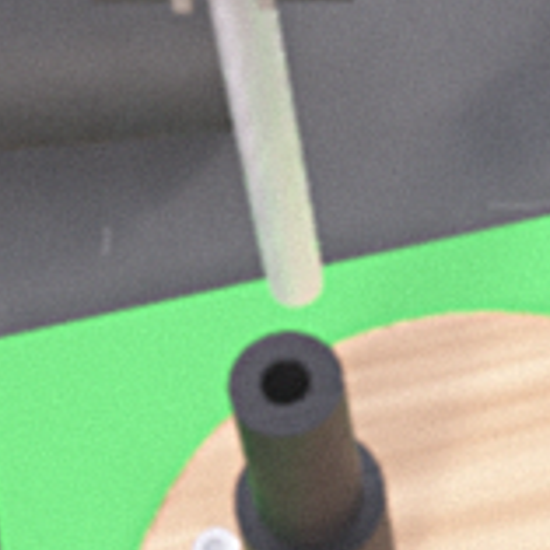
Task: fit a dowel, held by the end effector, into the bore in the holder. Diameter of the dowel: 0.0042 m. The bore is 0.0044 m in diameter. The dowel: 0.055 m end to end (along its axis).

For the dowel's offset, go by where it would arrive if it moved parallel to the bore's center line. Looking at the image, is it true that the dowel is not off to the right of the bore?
No
